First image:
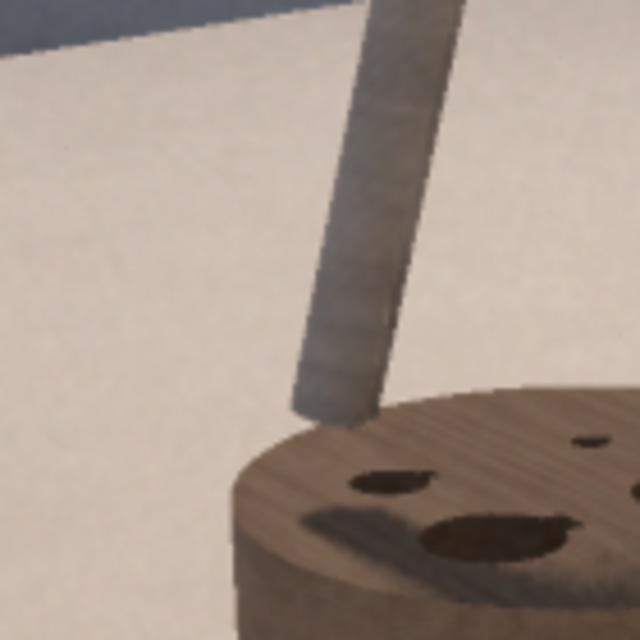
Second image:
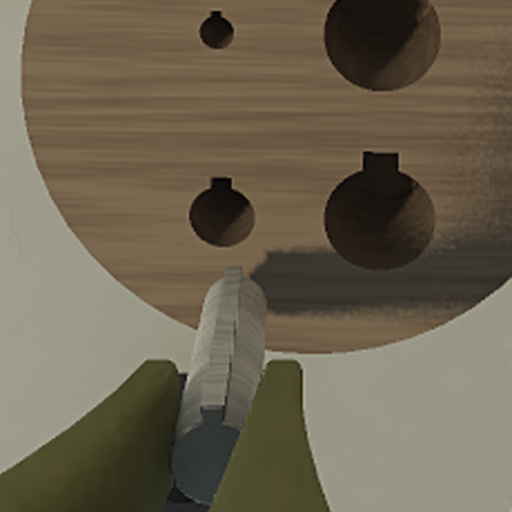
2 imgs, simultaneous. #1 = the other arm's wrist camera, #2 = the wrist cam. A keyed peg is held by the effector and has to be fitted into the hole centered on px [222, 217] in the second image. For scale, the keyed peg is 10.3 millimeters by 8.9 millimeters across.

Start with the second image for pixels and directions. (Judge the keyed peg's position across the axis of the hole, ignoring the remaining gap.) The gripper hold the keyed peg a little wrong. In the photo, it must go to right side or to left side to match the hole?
Left side

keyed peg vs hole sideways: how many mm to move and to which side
5 mm, left

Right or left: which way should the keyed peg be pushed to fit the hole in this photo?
It should be pushed to the left.

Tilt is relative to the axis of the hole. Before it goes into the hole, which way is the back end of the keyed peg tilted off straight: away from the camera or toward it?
The back end is tilted 13° toward the camera.

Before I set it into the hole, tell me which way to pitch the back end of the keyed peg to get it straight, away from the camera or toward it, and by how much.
Away from the camera by 13°

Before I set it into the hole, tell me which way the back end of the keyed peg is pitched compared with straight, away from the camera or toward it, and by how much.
Toward the camera by 13°

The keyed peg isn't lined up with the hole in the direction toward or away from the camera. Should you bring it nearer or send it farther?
Nearer
